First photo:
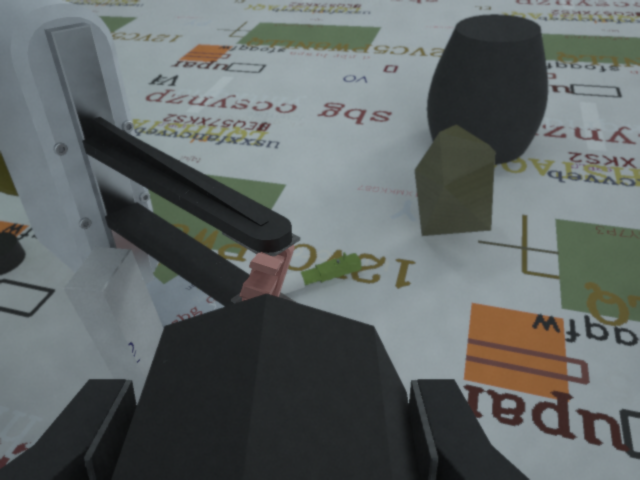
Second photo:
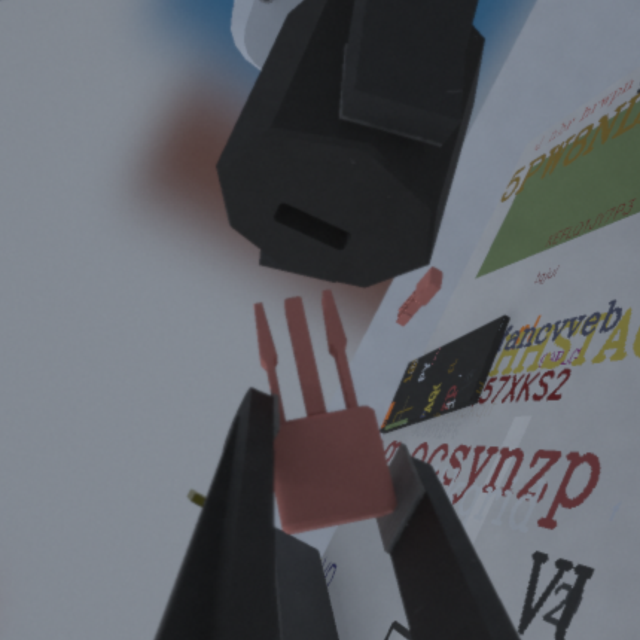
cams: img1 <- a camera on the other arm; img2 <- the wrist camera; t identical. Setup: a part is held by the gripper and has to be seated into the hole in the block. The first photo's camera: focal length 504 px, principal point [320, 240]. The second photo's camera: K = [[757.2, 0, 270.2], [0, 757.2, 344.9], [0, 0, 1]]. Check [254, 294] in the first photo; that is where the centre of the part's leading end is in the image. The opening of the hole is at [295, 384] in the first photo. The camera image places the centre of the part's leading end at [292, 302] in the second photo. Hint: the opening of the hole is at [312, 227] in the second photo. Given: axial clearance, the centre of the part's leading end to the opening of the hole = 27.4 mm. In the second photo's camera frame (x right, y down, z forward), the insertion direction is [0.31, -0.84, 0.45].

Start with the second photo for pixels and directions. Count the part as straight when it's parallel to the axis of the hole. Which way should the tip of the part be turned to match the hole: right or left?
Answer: Right

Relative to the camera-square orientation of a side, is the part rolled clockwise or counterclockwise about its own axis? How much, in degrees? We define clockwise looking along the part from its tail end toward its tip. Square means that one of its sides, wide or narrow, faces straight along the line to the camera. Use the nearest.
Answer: 4 deg clockwise

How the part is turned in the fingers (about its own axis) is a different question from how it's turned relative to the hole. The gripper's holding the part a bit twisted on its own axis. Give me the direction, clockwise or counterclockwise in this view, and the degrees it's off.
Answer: Counterclockwise, 18°

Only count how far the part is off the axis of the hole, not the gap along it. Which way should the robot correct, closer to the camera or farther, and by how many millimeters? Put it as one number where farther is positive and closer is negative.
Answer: +11 mm

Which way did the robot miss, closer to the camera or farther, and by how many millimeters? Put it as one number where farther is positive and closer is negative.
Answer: -11 mm

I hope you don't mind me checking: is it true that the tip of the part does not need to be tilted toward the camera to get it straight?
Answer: Yes

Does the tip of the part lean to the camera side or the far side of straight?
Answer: It leans to the camera side, by 5°.

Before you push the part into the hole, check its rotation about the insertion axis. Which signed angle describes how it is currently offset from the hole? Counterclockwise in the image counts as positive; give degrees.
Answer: +18°

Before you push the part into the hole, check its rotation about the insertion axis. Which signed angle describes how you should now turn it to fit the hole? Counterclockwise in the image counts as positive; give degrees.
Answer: -18°
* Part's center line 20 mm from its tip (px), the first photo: [263, 280]
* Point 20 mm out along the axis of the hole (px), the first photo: [298, 315]
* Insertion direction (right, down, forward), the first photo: [0.00, 0.59, -0.81]
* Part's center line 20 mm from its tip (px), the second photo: [312, 396]
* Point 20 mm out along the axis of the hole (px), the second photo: [286, 296]
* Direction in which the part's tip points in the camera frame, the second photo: [-0.19, -0.93, 0.32]
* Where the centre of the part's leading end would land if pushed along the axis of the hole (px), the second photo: [330, 200]
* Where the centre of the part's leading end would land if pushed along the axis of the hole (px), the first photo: [240, 385]
